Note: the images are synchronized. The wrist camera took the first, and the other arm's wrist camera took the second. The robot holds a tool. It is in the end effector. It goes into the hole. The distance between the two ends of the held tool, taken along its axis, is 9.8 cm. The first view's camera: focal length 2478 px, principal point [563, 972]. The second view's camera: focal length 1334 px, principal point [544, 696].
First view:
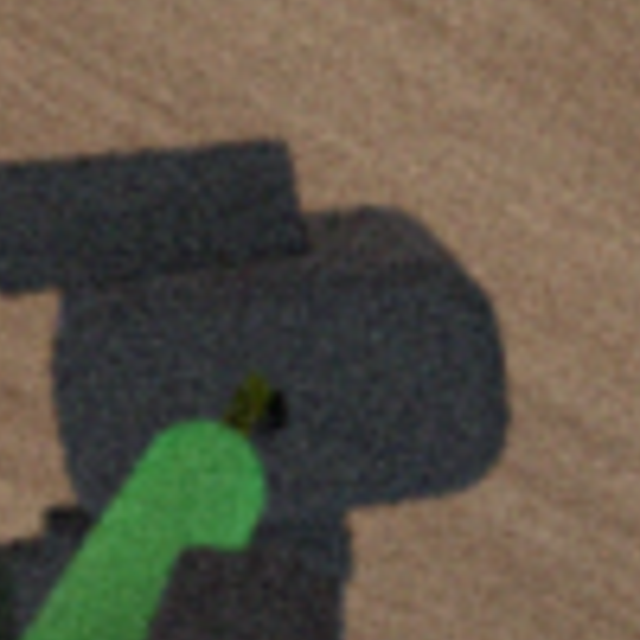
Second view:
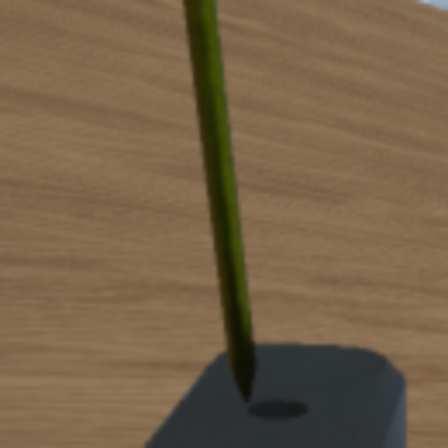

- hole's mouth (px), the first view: [258, 413]
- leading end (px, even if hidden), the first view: [260, 378]
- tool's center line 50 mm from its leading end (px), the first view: [181, 523]
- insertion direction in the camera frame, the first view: [-0.16, -0.39, 0.91]
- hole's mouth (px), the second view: [277, 408]
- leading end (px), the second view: [247, 402]
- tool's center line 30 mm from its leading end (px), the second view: [204, 45]
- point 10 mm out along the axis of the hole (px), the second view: [270, 296]
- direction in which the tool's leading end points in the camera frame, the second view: [-0.04, 0.76, 0.65]
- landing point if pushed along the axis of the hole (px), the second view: [247, 404]
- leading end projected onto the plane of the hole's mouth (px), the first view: [260, 378]
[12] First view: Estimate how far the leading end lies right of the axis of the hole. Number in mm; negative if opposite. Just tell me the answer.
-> 0.3
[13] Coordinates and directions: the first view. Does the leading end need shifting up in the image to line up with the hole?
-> no
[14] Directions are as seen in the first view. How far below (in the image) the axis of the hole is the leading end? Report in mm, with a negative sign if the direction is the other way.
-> -2.9
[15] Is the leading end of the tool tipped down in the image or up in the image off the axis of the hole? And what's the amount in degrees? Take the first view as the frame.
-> up, 1 degree
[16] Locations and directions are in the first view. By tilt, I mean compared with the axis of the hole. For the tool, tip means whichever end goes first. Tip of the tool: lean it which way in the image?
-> Left
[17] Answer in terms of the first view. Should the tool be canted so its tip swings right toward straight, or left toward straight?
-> Left
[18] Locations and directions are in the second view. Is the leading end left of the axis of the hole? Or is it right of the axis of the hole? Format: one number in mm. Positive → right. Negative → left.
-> -2.7
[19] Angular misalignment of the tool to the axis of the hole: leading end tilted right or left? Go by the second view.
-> right
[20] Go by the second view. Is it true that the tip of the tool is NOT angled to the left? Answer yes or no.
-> yes
